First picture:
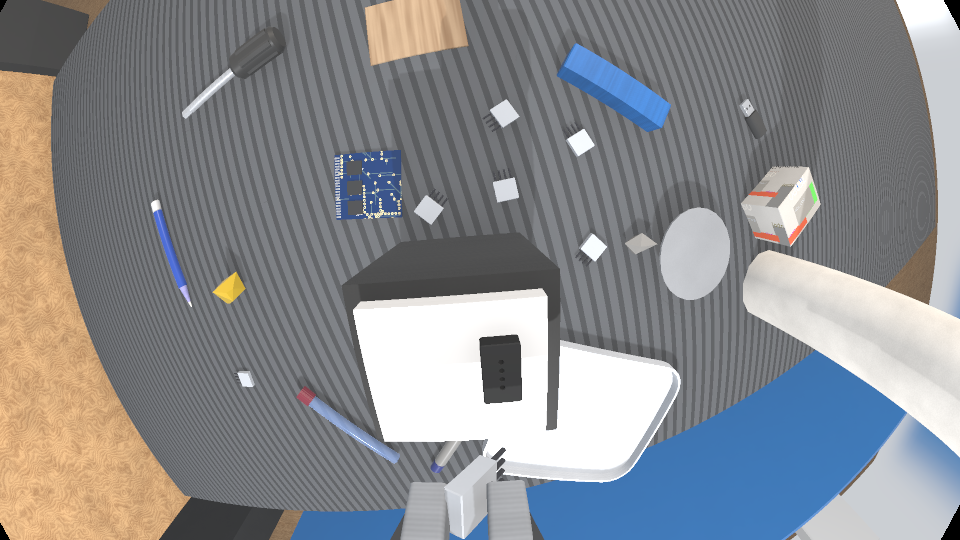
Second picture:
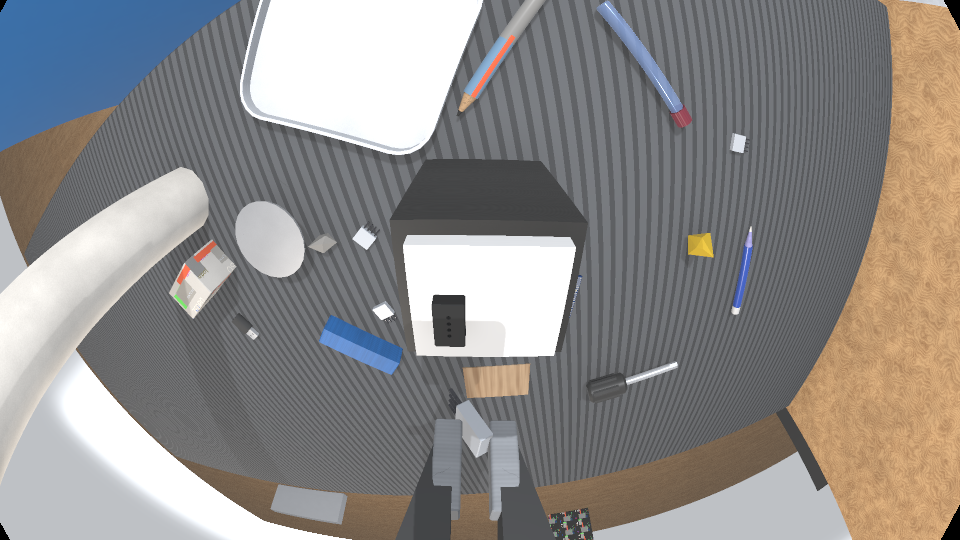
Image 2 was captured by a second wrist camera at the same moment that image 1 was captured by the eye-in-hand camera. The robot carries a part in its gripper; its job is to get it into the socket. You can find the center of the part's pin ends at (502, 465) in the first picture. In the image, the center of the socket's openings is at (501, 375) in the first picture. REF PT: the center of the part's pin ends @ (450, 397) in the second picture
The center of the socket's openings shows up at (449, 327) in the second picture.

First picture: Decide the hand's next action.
Tilt the part's tail end 32 deg right and 11 deg away from the camera, pivoting on its tip. Roll it 2 deg counterclockwise, as seen from its tail end. Shift the part 3.0 mm right and 3.1 mm towards the camera. Then guide it straight in.
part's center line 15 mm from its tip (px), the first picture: (469, 499)
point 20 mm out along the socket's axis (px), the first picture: (507, 409)
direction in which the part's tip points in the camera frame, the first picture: [0.54, -0.09, 0.84]
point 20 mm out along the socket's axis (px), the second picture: (445, 361)
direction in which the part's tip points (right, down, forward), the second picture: [-0.53, -0.56, 0.64]
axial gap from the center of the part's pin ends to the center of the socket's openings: 39.9 mm
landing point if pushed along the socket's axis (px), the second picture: (455, 321)
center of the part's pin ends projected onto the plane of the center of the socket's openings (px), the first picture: (494, 383)
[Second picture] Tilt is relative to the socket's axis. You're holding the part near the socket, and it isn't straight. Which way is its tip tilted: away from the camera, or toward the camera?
toward
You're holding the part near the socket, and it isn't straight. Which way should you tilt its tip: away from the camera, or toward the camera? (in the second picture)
away
